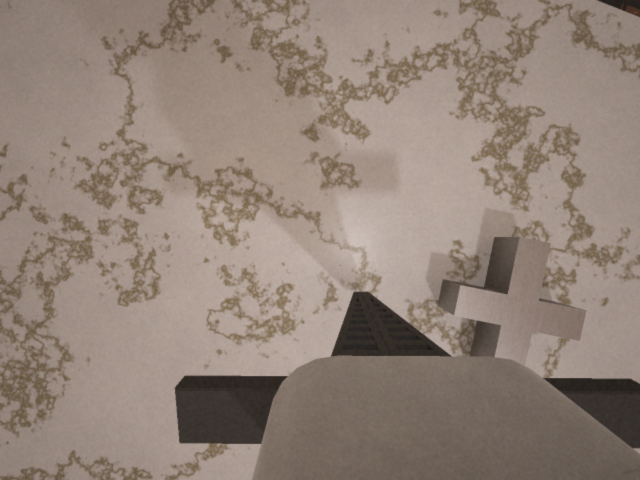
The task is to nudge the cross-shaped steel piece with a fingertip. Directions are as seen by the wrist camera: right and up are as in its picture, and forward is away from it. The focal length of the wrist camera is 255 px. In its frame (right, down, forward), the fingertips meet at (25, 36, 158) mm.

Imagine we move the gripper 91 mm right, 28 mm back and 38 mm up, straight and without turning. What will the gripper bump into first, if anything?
Nothing

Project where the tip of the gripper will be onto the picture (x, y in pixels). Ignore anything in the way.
(548, 235)

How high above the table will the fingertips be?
36 mm
